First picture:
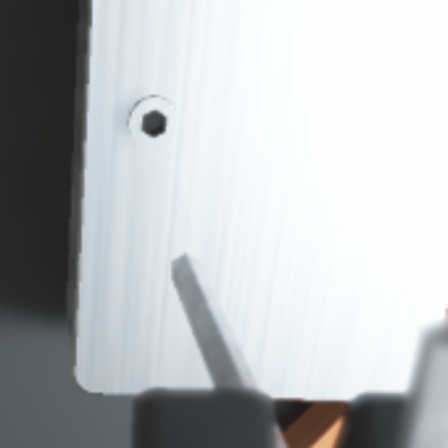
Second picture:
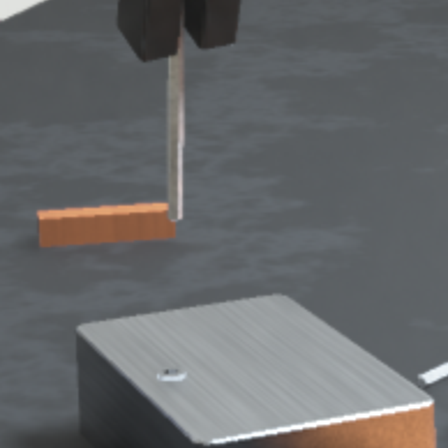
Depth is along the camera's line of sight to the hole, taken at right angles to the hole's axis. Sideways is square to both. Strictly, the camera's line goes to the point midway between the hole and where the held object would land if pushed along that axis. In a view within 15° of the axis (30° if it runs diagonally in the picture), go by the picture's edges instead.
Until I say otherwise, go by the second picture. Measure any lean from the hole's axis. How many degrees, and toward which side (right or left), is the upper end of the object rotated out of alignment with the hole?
3° to the right

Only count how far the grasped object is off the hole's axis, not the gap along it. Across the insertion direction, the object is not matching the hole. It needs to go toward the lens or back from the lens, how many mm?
Back from the lens, 5.7 mm.

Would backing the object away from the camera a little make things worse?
No

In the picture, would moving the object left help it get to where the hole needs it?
Yes
